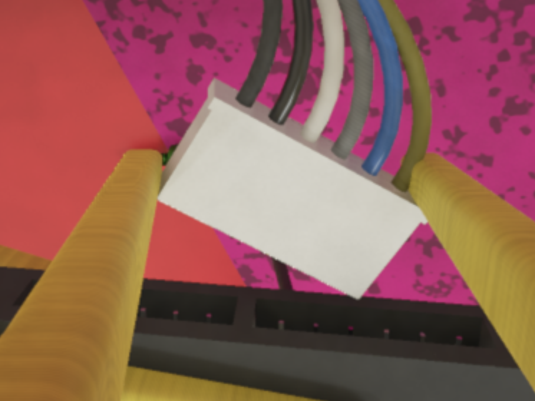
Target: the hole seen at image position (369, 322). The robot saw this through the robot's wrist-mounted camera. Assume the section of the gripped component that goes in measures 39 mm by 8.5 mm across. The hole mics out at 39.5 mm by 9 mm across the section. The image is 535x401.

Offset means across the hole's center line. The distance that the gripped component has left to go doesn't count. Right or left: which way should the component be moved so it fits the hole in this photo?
right
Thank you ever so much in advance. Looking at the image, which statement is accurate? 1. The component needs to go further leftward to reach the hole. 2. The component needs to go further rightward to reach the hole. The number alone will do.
2
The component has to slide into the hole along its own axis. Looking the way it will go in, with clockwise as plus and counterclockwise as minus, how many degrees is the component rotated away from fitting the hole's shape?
-9°
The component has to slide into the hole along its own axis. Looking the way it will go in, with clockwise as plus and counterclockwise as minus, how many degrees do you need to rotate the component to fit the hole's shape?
+9°
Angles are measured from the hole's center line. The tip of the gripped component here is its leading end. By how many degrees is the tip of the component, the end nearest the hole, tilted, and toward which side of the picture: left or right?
30° to the left
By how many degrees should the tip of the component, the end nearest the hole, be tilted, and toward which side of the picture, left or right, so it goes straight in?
30° to the right
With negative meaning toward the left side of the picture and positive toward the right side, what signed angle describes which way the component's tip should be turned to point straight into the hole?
+30°
